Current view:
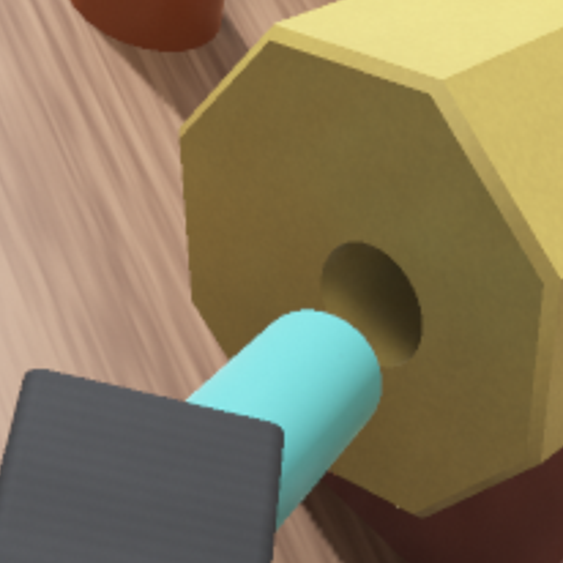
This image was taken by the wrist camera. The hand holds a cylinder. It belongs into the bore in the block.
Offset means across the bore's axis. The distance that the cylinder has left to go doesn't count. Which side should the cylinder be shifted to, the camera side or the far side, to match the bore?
The far side, 1.5 mm.
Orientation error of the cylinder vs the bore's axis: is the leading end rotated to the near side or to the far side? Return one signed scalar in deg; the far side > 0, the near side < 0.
20
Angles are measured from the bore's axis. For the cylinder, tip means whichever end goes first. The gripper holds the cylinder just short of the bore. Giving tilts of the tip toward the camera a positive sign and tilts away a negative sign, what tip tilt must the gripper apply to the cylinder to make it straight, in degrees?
+20°
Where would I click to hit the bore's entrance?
[370, 305]
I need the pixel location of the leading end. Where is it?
[324, 368]
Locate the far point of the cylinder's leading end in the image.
[288, 391]
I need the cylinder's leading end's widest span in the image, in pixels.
101 px
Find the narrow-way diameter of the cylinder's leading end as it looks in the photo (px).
85 px
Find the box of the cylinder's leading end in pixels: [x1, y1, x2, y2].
[277, 320, 371, 414]
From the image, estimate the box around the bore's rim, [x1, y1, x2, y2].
[321, 241, 422, 366]
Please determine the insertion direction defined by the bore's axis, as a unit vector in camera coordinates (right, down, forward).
[0.63, -0.48, 0.62]
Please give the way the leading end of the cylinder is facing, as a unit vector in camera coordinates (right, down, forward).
[0.31, -0.49, 0.82]
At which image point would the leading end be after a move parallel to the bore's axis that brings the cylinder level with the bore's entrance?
[393, 327]
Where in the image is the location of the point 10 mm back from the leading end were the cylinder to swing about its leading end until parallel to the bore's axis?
[255, 409]
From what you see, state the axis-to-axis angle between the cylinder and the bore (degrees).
22 degrees
